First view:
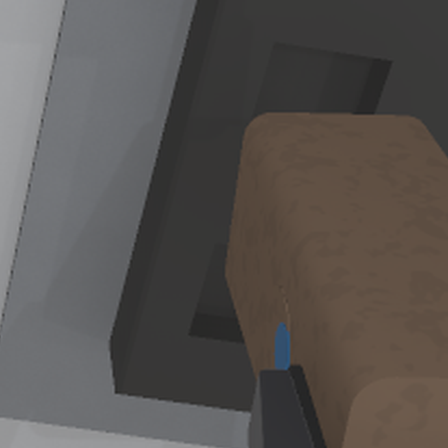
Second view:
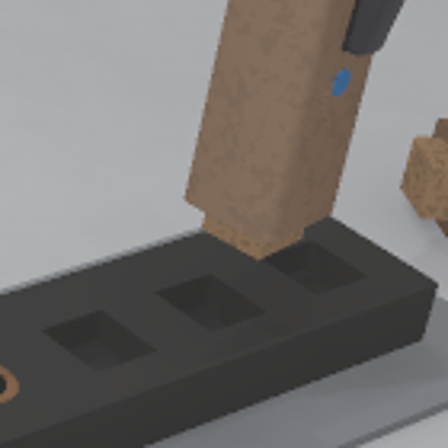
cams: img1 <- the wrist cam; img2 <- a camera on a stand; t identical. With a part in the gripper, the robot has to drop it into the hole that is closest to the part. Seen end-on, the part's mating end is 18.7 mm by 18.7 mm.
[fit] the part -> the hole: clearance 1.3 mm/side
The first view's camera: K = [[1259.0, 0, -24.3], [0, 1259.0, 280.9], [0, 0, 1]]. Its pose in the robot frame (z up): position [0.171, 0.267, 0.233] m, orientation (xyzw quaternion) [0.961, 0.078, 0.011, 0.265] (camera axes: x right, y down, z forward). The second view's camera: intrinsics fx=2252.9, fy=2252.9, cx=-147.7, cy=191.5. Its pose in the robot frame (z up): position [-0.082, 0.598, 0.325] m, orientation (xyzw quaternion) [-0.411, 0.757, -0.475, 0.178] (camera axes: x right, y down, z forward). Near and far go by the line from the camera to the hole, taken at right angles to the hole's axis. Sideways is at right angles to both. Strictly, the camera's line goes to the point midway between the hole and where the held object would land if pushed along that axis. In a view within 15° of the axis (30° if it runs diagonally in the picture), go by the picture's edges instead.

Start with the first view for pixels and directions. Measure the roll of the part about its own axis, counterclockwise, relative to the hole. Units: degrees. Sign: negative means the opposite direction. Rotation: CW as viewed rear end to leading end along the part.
8
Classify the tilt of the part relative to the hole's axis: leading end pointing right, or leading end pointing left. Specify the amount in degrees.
0 deg
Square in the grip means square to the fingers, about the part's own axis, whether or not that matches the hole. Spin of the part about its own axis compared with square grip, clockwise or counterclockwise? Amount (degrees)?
Clockwise, 1 deg
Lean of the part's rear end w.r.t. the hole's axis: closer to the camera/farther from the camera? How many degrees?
0 deg
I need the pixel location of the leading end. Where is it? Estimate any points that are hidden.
(310, 181)
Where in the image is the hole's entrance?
(315, 107)
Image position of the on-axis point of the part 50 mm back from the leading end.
(390, 350)
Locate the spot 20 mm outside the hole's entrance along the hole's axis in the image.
(341, 155)
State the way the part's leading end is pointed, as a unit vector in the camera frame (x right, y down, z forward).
[0.02, -0.51, 0.86]
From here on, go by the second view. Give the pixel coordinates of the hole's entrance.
(210, 302)
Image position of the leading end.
(251, 235)
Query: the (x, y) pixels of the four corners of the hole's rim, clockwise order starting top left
(154, 292), (210, 273), (267, 312), (210, 332)
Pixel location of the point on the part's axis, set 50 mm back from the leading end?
(292, 62)
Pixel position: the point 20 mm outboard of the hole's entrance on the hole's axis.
(226, 237)
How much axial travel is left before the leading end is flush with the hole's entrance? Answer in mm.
22 mm
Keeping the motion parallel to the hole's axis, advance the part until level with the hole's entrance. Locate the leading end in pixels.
(234, 305)
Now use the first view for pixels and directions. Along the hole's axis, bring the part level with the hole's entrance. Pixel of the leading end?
(285, 127)
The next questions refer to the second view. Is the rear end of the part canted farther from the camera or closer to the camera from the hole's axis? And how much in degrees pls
0 deg
